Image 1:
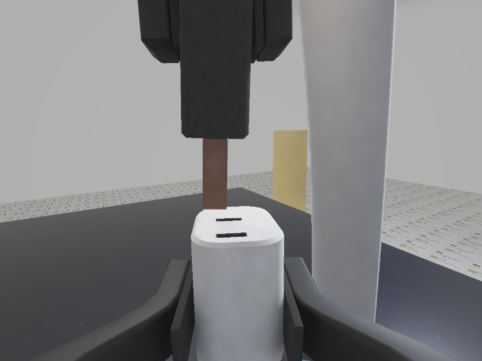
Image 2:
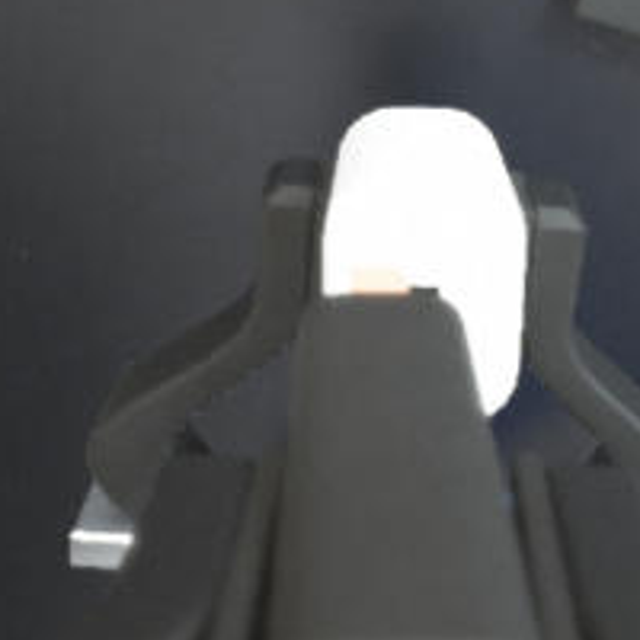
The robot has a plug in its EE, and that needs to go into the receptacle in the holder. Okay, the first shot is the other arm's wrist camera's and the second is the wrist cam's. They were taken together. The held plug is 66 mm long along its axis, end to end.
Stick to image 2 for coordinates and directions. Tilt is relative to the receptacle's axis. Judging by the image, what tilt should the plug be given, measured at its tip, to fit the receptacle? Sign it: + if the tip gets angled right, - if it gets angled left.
2°
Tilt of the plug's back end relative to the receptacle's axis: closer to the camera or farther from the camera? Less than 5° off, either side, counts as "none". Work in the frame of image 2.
none
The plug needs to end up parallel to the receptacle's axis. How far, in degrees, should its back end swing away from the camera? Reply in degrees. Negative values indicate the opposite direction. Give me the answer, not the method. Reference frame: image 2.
-2
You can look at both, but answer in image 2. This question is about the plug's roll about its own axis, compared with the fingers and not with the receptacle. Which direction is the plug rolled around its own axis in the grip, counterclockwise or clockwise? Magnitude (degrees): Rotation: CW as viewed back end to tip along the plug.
0°
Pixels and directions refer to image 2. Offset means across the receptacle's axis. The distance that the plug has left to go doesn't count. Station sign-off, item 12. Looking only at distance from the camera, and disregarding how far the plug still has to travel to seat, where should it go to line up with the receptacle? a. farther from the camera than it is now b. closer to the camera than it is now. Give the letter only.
a
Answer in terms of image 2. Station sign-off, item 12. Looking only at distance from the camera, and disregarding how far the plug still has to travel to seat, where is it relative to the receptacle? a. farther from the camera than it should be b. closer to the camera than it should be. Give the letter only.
b
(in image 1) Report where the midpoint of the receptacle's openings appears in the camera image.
(229, 226)
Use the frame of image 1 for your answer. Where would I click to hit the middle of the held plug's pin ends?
(214, 202)
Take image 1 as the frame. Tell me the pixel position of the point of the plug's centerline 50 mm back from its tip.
(216, 13)
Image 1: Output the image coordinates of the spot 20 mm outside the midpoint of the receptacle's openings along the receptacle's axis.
(228, 152)
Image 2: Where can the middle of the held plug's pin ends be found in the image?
(375, 319)
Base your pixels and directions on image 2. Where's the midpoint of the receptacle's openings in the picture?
(407, 343)
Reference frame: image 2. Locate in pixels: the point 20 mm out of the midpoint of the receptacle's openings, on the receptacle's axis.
(410, 426)
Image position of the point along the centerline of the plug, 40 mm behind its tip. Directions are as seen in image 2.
(388, 543)
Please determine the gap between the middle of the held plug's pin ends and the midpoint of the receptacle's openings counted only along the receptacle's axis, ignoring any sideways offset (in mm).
5 mm
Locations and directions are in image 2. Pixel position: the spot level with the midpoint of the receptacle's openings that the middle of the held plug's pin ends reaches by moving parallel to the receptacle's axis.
(376, 300)
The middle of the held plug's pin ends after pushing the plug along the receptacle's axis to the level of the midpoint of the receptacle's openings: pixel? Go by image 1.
(215, 221)
